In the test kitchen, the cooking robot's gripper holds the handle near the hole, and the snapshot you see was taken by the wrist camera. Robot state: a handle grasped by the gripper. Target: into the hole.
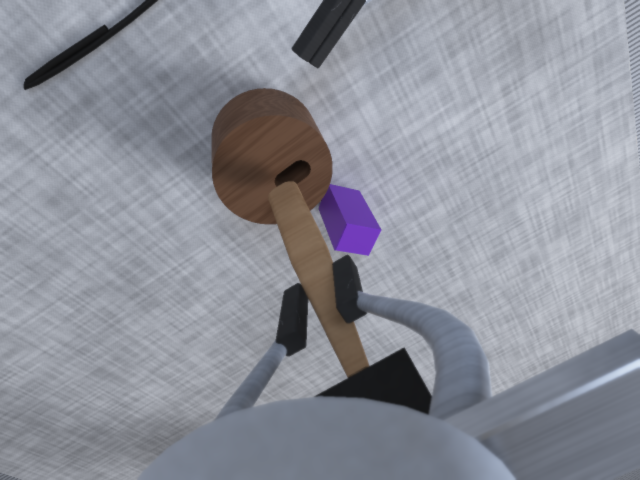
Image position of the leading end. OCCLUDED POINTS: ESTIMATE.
(281,188)

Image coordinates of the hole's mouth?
(292,175)

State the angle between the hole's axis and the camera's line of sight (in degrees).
29

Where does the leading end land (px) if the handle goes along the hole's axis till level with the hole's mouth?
(279,182)

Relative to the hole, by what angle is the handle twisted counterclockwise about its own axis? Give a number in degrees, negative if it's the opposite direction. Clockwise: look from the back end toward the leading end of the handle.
-9

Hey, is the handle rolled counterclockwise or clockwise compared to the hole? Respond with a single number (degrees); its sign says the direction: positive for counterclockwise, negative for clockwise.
-9

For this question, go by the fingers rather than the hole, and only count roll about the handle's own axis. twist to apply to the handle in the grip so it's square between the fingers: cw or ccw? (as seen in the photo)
ccw

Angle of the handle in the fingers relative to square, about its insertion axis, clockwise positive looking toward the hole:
+4°

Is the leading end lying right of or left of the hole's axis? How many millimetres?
7 mm left

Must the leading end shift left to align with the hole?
no

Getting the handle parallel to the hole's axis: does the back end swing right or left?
left

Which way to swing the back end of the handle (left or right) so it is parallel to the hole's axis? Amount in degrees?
4° left

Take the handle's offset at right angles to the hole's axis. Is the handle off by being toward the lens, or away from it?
Away from the lens, 2 mm.

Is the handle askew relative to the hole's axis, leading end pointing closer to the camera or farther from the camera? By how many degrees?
1° farther
